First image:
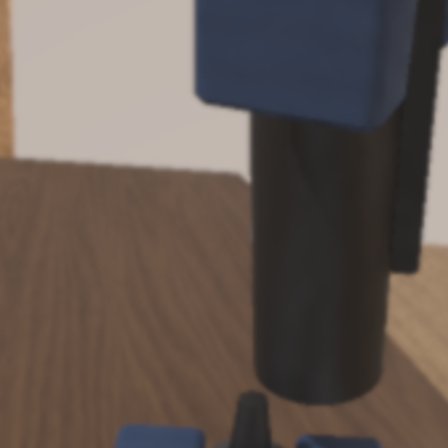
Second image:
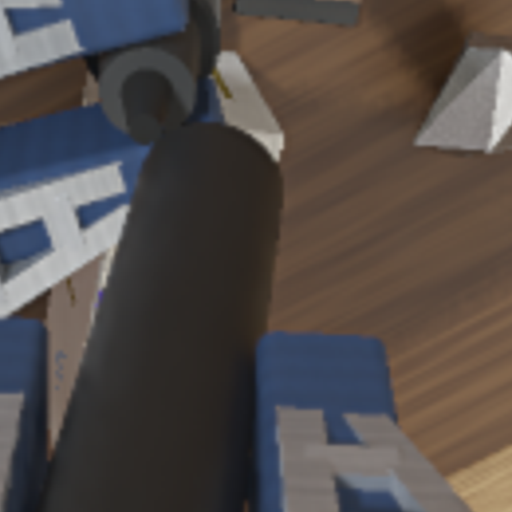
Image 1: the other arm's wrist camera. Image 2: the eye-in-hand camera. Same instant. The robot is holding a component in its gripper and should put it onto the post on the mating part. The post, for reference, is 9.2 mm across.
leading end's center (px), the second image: (211, 189)
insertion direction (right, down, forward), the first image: [-0.08, 0.80, 0.59]
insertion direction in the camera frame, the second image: [-0.01, -0.61, 0.80]
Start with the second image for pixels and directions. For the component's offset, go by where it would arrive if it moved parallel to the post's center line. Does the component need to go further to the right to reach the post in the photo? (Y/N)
N
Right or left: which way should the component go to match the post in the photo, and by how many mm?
Left, 5.7 mm
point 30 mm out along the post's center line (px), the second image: (130, 329)
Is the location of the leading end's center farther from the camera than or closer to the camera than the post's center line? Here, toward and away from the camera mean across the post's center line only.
farther
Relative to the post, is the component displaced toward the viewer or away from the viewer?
Away from the viewer
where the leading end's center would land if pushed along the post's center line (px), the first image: (317, 379)
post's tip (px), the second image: (144, 130)
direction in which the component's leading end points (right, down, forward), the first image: [-0.02, 0.75, 0.66]
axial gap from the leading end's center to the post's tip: 0.0012 m
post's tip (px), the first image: (253, 398)
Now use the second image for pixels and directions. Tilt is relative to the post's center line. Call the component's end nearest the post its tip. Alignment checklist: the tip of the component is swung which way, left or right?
right
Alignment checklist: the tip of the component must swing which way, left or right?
left
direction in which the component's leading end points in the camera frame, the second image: [0.09, -0.57, 0.81]
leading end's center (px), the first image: (318, 368)
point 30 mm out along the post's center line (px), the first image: (271, 59)
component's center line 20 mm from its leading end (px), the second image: (185, 309)
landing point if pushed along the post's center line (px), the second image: (211, 182)
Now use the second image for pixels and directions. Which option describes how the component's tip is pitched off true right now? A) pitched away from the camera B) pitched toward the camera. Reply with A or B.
A
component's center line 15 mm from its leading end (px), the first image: (322, 224)
